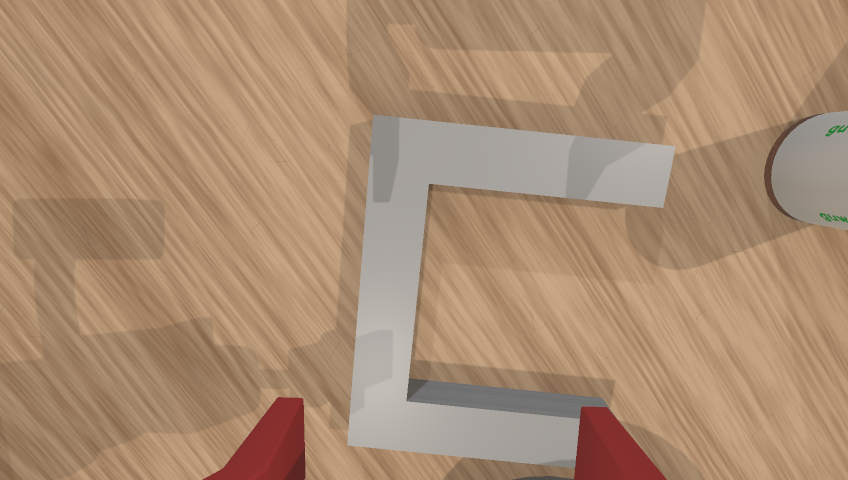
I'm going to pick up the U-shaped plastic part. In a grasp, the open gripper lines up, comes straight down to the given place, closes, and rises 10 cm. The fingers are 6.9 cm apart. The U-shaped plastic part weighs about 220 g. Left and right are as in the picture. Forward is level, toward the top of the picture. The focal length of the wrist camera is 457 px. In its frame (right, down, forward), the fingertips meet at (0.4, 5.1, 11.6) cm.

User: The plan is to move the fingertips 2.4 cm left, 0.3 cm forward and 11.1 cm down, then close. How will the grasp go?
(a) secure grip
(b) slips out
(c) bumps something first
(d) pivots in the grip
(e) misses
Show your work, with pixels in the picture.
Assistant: Open fingertips: (317, 294) and (457, 298)
Their height above the table: 1.5 cm
Way in: clear.
The fingers overlap it by 0.9 cm from their tips.
Width at the pads: 2.8 cm
Once gripped, the pads press on it head-on.
Weight: about 220 g
Center of mass: (466, 295), 3.9 cm horizontally from the middle of where it's gripped
The pads can hold that.
Answer: a
